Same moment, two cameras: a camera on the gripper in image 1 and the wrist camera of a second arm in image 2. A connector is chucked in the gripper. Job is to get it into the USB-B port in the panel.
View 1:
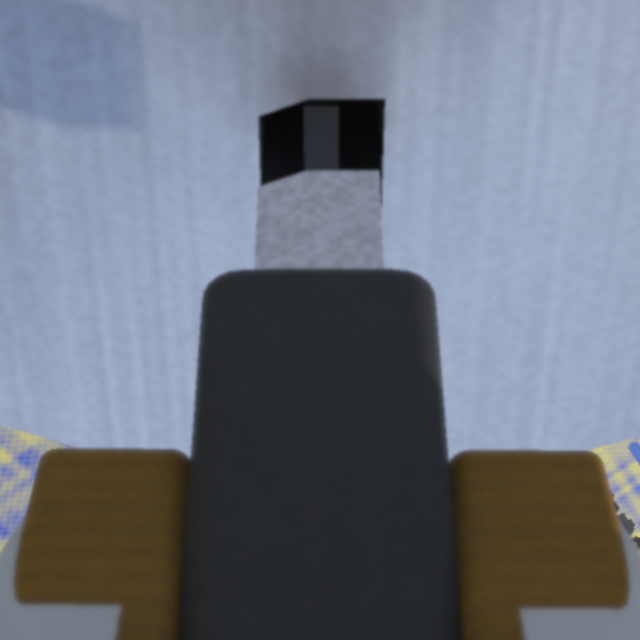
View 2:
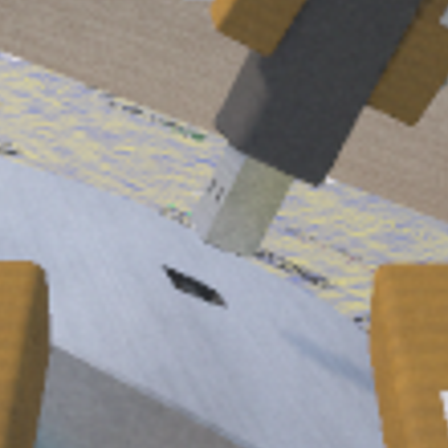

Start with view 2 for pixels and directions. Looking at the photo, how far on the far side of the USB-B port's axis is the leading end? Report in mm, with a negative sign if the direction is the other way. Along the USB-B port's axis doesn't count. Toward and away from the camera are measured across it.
0.3

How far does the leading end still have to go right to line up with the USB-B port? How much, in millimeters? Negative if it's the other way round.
-0.1

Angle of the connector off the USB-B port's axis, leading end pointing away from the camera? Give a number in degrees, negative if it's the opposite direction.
0

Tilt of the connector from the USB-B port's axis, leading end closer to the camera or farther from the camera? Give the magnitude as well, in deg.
0°
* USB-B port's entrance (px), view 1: (321, 155)
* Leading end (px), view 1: (318, 221)
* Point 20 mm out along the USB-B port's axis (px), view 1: (321, 369)
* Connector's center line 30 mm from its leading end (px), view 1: (319, 602)
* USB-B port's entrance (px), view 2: (195, 287)
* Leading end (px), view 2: (220, 242)
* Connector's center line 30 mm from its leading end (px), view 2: (334, 24)
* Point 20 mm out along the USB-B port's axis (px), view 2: (270, 145)
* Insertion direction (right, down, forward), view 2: [-0.45, 0.88, 0.17]
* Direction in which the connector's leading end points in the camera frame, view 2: [-0.45, 0.88, 0.18]
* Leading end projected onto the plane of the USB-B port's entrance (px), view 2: (196, 287)
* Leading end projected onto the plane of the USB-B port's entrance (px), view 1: (318, 158)

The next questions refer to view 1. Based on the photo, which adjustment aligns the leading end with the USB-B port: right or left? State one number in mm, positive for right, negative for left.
0.2

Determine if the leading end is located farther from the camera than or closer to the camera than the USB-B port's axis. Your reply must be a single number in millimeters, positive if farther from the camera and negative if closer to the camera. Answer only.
0.2
